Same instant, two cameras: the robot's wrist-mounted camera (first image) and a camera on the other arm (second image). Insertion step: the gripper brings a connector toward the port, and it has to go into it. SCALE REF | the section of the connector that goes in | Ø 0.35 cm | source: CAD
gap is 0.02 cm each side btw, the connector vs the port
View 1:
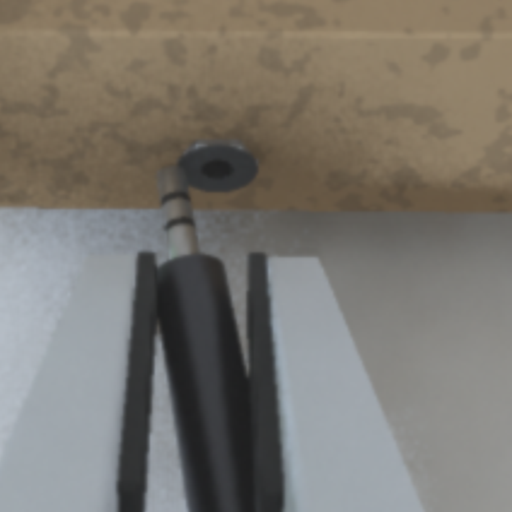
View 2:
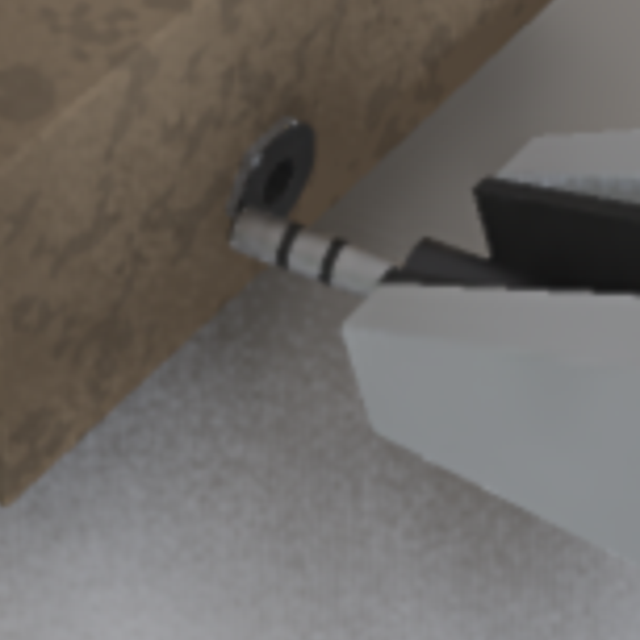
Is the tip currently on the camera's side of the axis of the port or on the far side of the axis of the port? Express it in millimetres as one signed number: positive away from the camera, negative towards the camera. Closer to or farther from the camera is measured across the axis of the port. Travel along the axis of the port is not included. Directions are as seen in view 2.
-3.6

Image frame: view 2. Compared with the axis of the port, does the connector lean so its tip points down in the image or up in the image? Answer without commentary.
down

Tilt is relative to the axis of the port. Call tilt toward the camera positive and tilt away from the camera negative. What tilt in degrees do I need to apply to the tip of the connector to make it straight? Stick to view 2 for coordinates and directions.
-6.0°

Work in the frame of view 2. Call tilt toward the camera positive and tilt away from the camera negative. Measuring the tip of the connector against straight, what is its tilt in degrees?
+6.0°
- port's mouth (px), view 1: (217, 169)
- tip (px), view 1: (169, 171)
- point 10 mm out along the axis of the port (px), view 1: (218, 242)
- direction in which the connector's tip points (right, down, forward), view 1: [-0.15, -0.72, 0.68]
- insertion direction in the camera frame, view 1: [0.02, -0.73, 0.68]
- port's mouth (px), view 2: (277, 181)
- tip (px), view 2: (235, 225)
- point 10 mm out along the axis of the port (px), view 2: (387, 240)
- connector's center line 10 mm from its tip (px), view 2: (358, 270)
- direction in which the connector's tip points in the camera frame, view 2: [-0.88, -0.37, 0.31]
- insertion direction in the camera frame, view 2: [-0.78, -0.48, 0.40]
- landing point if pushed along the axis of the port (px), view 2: (231, 223)
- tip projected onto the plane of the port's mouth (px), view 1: (170, 168)

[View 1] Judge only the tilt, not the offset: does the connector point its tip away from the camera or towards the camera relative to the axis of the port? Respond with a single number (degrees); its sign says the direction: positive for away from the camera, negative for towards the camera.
0.5
